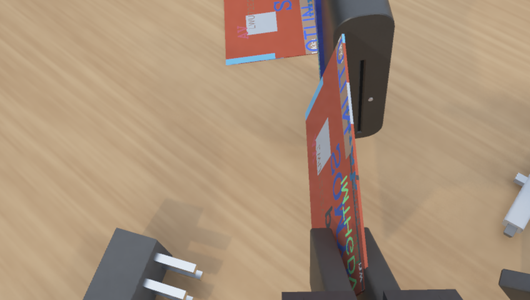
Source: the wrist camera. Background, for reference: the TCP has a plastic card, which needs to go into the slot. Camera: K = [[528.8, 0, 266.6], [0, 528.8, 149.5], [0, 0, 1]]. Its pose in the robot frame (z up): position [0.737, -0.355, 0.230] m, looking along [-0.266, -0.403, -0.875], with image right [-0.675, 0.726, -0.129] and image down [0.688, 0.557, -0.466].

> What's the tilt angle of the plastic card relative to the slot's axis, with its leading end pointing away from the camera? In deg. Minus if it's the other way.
-1

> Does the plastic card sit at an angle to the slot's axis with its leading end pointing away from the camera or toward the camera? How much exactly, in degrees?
Toward, 1 degree

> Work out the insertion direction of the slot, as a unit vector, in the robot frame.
[-0.66, -0.75, 0.00]

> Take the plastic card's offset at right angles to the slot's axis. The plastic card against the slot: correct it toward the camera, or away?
away

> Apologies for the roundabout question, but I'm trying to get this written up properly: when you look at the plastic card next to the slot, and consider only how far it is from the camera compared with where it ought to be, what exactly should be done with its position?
Move it farther from the camera

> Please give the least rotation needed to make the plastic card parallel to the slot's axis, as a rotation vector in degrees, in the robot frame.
[1, -1, 5]

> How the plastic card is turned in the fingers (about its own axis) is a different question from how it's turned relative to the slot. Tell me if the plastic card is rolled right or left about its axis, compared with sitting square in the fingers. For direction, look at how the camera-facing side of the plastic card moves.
Right

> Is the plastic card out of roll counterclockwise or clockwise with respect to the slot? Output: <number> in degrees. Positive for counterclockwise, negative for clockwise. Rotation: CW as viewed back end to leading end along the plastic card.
-17

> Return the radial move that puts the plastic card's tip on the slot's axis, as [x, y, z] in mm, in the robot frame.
[-11.7, 10.4, -22.6]

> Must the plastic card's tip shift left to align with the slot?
No

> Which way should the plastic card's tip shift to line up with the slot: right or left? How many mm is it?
Right, 13 mm

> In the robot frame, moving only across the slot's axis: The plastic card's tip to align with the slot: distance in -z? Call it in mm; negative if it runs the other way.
23
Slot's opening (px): (360, 100)
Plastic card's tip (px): (322, 77)
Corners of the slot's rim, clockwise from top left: (360, 63), (364, 62), (360, 131), (357, 131)
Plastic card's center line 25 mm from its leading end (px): (326, 135)
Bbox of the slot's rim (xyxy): [357, 62, 364, 131]
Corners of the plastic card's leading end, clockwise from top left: (340, 35), (343, 36), (307, 111), (305, 111)
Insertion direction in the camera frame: [-0.10, -0.87, 0.48]
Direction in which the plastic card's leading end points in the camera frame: [-0.02, -0.90, 0.45]
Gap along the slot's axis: 2 mm
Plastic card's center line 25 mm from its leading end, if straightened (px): (332, 133)
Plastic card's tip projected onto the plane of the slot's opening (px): (321, 74)
